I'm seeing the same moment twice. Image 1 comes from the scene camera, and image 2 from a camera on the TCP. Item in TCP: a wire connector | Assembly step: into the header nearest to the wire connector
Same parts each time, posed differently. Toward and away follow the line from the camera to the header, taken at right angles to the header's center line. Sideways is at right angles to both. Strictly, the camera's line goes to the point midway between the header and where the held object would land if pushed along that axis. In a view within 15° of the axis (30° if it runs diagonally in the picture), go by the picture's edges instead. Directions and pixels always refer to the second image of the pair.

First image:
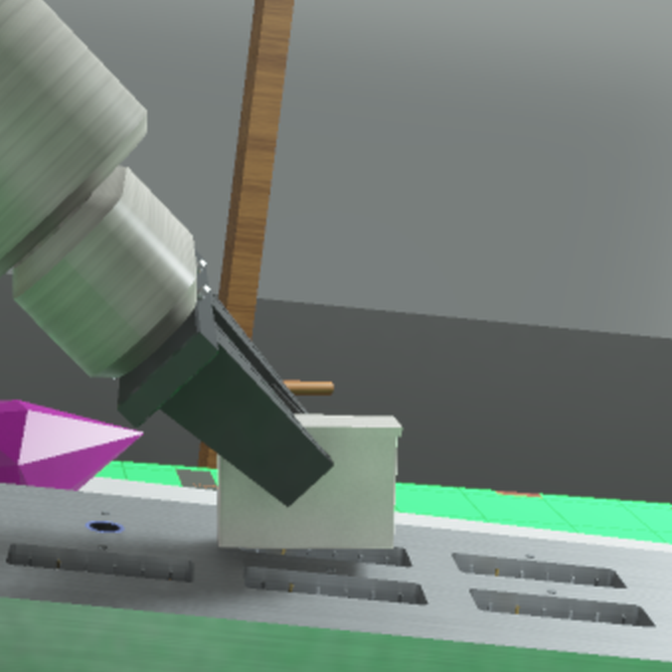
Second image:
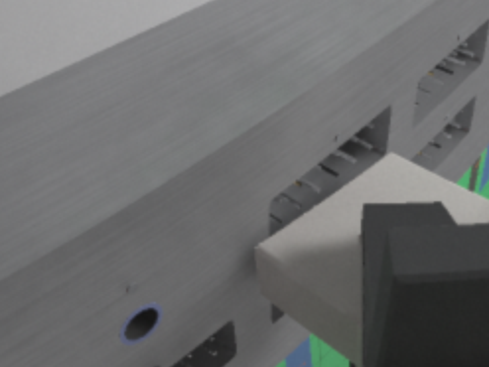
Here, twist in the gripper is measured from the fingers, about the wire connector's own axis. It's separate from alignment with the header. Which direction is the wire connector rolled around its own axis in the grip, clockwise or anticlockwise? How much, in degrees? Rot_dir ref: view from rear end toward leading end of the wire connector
0°
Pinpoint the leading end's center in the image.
(329, 221)
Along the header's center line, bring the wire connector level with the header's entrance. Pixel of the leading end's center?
(316, 213)

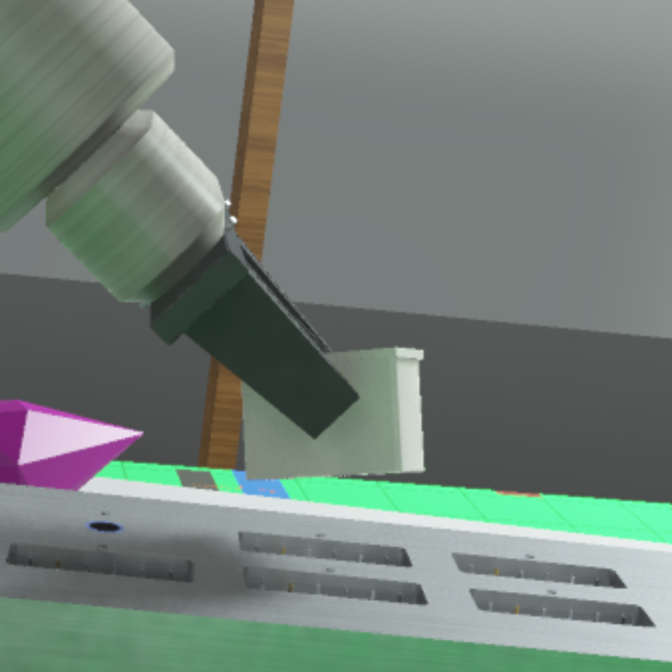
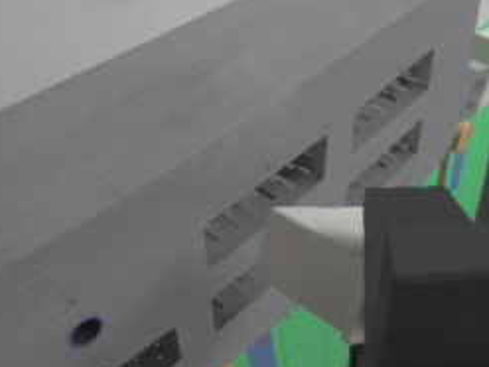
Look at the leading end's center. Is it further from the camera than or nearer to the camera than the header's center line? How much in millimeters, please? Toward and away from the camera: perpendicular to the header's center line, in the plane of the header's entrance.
0.0 mm
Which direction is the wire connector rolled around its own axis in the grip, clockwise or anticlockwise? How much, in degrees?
clockwise, 30°
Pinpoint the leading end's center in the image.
(333, 239)
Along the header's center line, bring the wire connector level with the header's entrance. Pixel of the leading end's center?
(270, 200)
